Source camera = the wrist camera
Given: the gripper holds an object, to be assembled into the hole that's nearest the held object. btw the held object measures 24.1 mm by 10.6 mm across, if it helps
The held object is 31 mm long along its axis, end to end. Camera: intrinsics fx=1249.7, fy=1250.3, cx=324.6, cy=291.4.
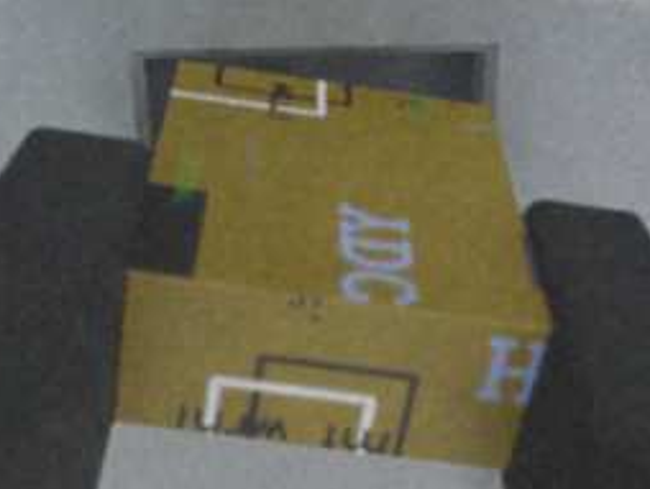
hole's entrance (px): x=316, y=137
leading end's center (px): x=326, y=144
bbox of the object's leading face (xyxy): [167, 58, 491, 224]
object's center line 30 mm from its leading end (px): x=326, y=367
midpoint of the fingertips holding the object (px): x=325, y=267
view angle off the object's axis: 25 degrees
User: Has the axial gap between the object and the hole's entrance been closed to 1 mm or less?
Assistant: yes
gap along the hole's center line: 0.05 cm
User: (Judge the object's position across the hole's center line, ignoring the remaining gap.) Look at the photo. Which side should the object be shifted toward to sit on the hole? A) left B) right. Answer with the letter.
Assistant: A
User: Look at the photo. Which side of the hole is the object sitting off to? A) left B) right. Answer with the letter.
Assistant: B
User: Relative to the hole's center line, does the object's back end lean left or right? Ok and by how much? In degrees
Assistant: left, 1 degree
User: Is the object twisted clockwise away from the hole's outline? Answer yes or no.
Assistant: Yes
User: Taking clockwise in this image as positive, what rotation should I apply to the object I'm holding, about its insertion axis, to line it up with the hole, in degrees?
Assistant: -10°
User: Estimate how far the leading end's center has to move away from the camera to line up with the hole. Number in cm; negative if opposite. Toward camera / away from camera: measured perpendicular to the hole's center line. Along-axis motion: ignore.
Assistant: -0.05
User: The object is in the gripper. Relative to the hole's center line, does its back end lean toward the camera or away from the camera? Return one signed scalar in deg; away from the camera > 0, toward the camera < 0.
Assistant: 2
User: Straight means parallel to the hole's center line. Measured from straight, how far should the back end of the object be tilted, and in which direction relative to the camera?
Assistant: 2°, toward the camera
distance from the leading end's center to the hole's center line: 0.09 cm
